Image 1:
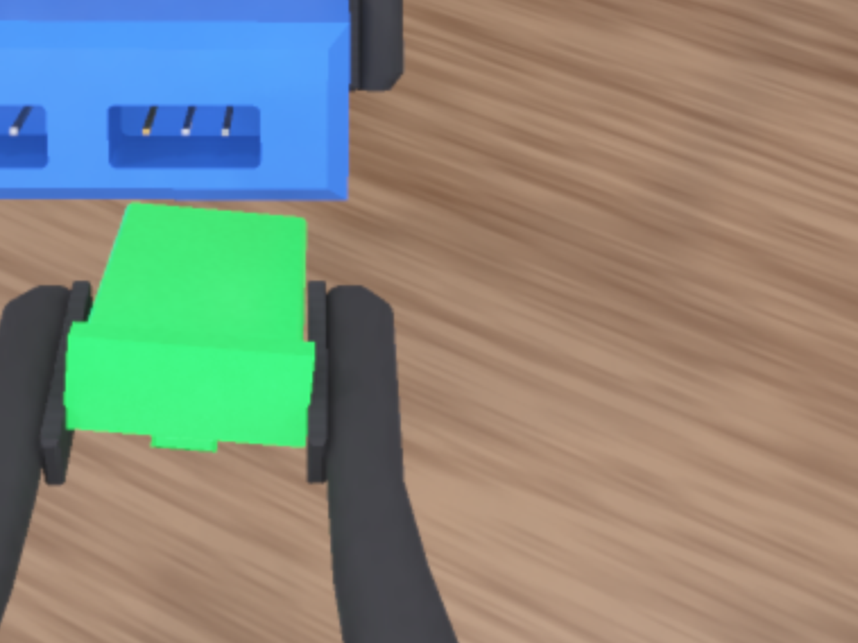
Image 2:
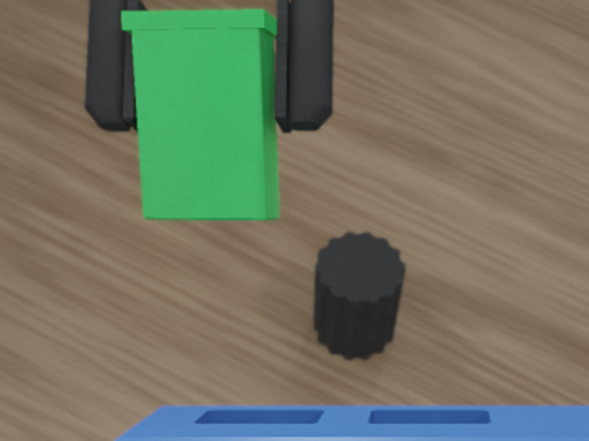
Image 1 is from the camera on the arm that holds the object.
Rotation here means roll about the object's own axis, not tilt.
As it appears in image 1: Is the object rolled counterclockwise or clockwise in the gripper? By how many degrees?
Clockwise, 5 deg
